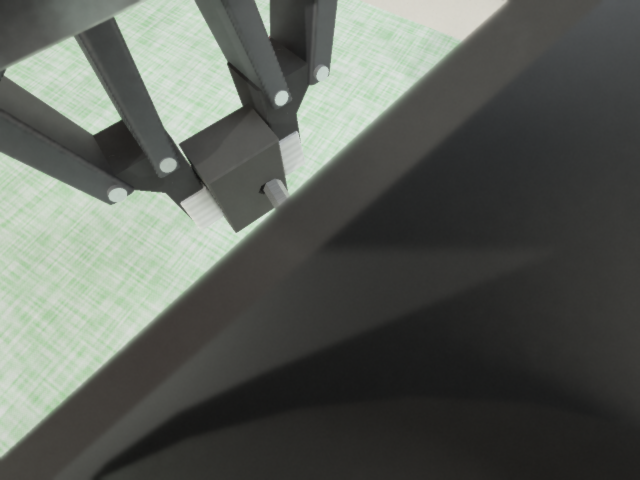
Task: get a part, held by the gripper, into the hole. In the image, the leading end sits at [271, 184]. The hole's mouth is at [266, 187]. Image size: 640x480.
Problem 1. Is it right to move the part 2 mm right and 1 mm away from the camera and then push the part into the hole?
Not yet. That move goes the wrong way. Tilt the part's rear end 6 deg right, pivoting on its leading end. Twist it 4 deg clockwise, as seen from its rear end. Move the part 2 mm left and 1 mm away from the camera. Then slide it straight in.
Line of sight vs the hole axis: 62 deg

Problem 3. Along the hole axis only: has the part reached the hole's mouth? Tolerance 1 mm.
Yes
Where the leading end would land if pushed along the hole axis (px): [270, 183]
